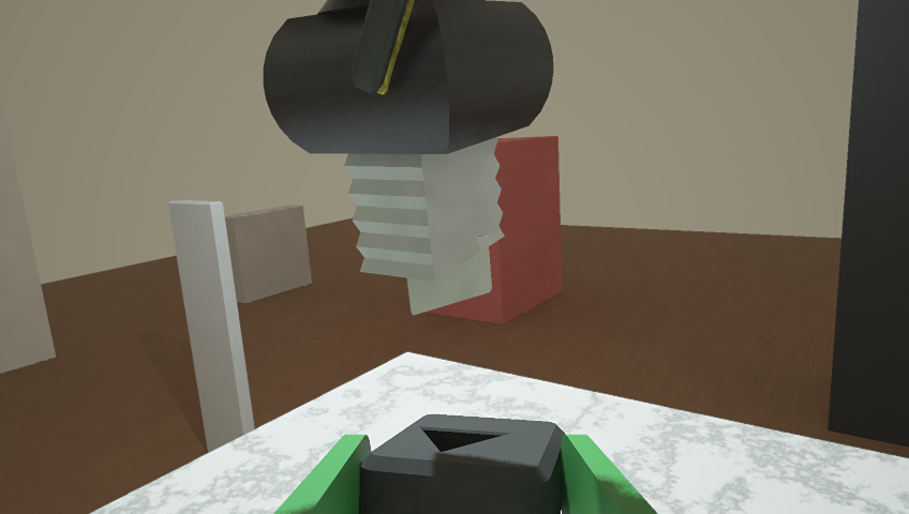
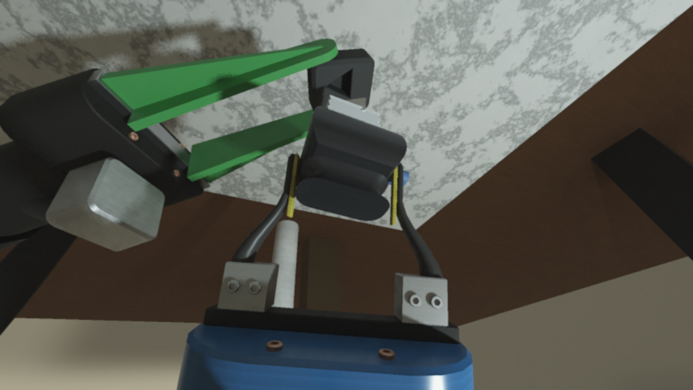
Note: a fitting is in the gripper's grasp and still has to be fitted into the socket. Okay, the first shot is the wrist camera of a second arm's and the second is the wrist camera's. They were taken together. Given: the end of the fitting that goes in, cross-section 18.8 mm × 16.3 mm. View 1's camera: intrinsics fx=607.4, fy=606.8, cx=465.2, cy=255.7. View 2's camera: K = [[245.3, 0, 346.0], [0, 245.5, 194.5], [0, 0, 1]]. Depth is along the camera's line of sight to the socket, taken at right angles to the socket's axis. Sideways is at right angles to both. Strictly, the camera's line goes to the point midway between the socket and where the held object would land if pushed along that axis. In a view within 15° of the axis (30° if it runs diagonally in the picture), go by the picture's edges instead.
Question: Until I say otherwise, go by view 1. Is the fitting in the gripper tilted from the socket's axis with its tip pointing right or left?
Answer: right

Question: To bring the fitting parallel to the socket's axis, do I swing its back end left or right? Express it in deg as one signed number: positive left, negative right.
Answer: -6

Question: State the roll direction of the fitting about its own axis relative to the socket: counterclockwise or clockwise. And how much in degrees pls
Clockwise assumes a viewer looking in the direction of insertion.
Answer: clockwise, 16 degrees

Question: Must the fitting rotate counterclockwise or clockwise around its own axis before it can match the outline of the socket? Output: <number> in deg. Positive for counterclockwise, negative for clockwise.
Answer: 16

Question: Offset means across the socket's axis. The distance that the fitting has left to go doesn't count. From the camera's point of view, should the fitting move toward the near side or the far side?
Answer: Toward the far side.

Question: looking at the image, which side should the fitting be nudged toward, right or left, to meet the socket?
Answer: right

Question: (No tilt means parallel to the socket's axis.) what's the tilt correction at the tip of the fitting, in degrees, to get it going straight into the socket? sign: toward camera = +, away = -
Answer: +21°

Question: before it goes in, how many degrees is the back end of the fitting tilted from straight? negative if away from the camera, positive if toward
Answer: +21°
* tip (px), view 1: (441, 296)
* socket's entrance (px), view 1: (457, 436)
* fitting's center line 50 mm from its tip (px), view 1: (414, 46)
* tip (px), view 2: (350, 108)
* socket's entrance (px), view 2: (342, 85)
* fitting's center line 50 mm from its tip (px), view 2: (345, 169)
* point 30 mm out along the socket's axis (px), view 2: (358, 110)
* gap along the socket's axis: 30.4 mm
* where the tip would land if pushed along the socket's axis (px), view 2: (335, 82)
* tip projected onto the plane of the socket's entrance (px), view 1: (439, 441)
